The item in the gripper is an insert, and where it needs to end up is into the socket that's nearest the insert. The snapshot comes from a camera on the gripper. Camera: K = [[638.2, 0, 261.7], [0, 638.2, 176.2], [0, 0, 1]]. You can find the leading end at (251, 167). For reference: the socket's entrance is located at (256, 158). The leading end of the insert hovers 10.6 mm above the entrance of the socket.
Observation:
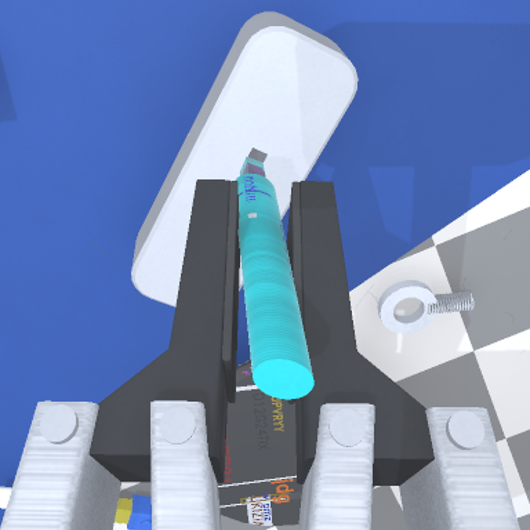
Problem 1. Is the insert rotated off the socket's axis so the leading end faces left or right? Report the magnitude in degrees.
Right, 1°
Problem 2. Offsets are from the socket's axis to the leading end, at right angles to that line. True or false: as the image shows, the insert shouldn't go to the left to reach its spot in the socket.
True
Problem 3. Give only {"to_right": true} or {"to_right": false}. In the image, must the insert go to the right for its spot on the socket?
{"to_right": true}
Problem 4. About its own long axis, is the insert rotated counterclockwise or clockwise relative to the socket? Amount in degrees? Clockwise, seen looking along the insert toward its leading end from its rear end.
Counterclockwise, 5°
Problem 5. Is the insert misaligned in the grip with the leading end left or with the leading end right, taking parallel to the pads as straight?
Left
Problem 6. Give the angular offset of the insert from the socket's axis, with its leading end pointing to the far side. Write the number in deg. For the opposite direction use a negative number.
6
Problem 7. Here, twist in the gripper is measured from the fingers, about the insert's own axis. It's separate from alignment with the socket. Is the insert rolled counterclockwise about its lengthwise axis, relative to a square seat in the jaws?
No
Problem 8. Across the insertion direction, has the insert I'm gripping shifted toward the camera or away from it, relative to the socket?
It has shifted toward the camera.
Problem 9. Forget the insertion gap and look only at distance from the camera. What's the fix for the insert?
Move it away from the camera.
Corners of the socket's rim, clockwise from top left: (252, 147), (268, 154), (260, 168), (244, 162)
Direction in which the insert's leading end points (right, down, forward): [-0.07, -0.34, 0.94]
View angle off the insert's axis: 19°
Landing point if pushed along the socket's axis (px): (247, 149)
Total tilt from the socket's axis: 6°
